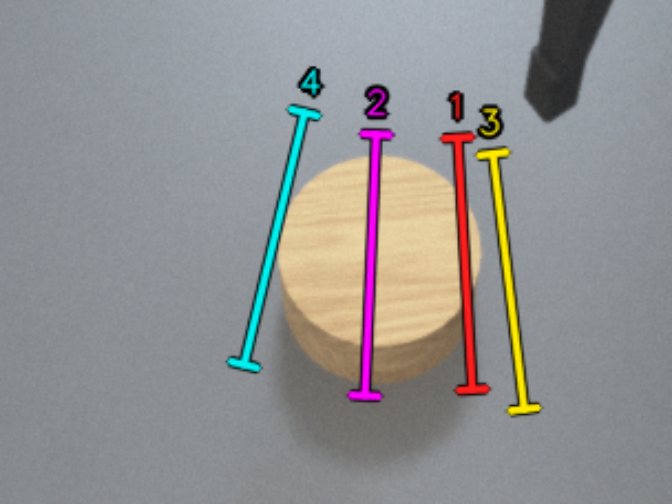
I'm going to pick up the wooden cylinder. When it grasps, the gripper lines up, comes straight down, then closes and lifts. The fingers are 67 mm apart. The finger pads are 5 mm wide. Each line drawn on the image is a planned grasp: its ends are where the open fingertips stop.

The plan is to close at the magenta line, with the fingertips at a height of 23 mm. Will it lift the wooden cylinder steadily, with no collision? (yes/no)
yes
